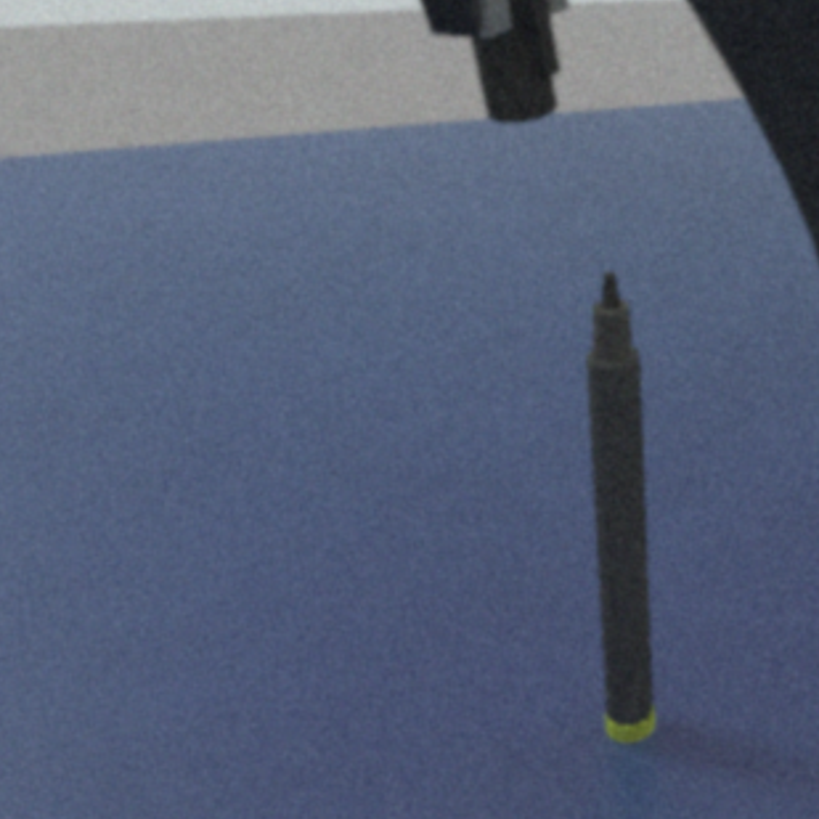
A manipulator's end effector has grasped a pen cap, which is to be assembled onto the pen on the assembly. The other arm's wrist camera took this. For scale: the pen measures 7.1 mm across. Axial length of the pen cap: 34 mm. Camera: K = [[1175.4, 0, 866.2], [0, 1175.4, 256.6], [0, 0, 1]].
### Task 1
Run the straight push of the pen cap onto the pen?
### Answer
Not yet. Tilt the pen cap's tail end 7° right and 5° away from the camera, pivoting on its bottom. Shift the pen cap 12.6 mm right and 3.5 mm toward the camera. Then slide it straight on.
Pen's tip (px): (609, 273)
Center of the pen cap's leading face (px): (523, 111)
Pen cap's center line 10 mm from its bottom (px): (511, 52)
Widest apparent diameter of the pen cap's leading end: 71 px
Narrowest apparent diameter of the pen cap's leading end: 23 px
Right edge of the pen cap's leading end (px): (558, 106)
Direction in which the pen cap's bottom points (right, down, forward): [0.05, 0.88, 0.48]
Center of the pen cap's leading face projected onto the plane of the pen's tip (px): (534, 270)
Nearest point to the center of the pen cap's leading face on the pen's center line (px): (601, 114)
